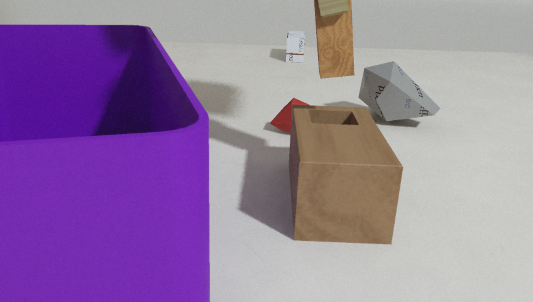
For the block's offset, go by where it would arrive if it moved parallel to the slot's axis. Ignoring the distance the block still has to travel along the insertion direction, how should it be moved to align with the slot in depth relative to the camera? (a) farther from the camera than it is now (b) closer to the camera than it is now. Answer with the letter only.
b
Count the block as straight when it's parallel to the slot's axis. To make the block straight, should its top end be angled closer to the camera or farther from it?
It should be angled farther from the camera.
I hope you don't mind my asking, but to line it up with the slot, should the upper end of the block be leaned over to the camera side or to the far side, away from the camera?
Far side
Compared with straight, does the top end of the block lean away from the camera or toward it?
toward
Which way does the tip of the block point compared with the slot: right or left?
Right
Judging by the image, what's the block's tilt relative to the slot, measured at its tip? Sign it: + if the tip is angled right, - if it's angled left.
8°
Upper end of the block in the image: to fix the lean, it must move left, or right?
right
